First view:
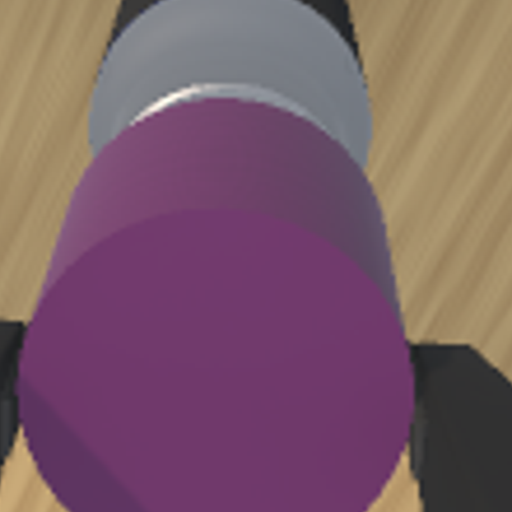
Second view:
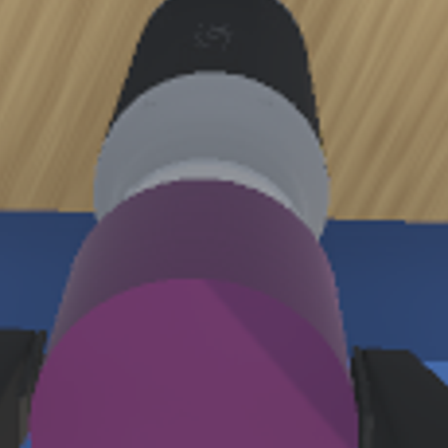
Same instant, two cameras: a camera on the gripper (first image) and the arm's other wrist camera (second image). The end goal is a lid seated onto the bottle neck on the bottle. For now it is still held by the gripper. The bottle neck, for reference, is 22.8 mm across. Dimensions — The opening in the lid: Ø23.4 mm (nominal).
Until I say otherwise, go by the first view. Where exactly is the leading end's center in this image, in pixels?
[224, 256]
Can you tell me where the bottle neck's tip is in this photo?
[226, 208]
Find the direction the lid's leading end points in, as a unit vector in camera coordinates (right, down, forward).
[0.04, -0.33, 0.94]
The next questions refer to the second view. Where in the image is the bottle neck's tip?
[205, 263]
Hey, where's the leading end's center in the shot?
[201, 309]
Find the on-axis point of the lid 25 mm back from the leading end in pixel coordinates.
[194, 412]
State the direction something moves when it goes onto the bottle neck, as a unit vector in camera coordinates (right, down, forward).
[0.04, -0.33, 0.94]
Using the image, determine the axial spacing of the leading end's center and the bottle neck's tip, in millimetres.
14 mm
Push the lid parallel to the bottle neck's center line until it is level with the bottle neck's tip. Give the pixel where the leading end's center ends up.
[205, 265]
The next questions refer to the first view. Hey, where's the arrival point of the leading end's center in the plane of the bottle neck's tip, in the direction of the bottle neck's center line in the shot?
[226, 206]
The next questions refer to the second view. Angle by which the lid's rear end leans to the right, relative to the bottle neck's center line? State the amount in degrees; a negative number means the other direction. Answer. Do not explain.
0.4
